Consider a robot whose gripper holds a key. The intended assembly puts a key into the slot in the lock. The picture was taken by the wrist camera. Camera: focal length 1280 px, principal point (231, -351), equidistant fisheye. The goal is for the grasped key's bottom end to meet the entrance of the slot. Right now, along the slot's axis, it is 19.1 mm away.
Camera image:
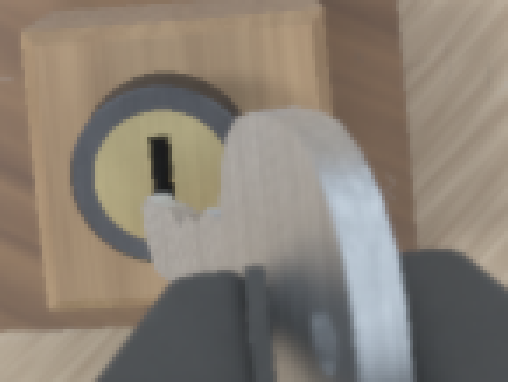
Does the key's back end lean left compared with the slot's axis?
no

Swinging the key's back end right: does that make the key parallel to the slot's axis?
no

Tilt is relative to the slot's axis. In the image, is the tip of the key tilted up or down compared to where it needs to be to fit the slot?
down

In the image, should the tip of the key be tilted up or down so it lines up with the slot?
up
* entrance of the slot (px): (162, 176)
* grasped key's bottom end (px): (153, 218)
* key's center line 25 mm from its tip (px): (226, 264)
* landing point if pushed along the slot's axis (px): (162, 176)
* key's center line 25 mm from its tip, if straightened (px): (136, 297)
